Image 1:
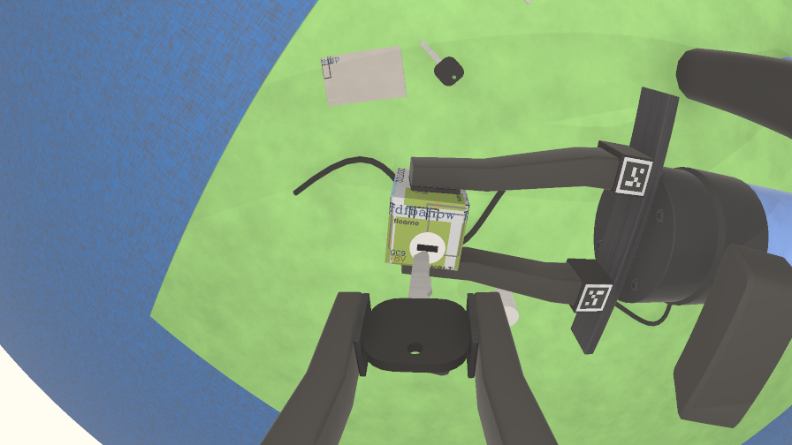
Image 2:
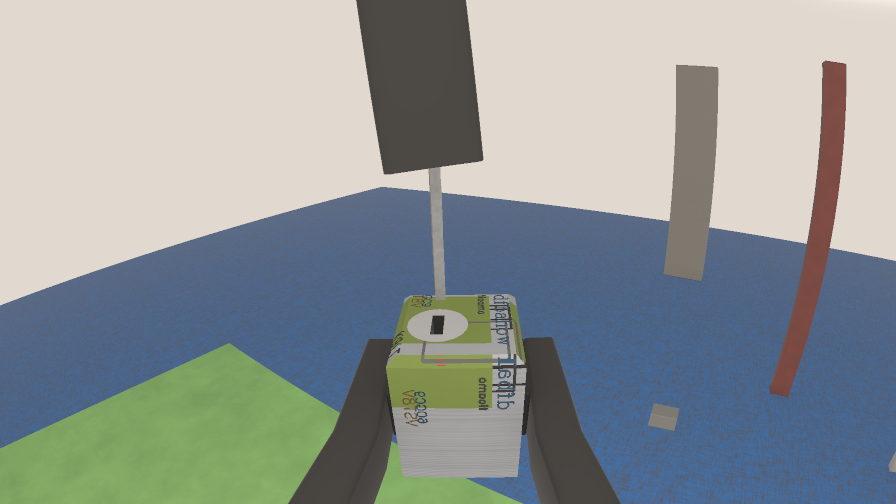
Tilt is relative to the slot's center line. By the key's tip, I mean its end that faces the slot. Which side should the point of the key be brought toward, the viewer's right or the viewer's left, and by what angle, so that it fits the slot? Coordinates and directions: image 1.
The viewer's left, 2°
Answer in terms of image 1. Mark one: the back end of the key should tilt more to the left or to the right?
right
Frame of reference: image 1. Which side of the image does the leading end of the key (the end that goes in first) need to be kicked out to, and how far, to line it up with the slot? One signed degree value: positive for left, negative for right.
2°
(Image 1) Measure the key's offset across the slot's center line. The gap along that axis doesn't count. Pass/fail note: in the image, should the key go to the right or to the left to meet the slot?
To the right
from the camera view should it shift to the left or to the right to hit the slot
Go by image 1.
to the right
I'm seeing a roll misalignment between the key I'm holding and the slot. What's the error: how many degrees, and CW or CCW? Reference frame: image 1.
8° CCW
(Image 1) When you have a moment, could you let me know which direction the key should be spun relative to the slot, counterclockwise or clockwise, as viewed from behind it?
Clockwise
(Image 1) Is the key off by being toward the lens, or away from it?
Toward the lens, 0.9 mm.
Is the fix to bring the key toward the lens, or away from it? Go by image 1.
Away from the lens, 0.9 mm.
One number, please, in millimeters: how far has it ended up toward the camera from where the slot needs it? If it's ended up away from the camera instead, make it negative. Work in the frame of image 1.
+0.9 mm
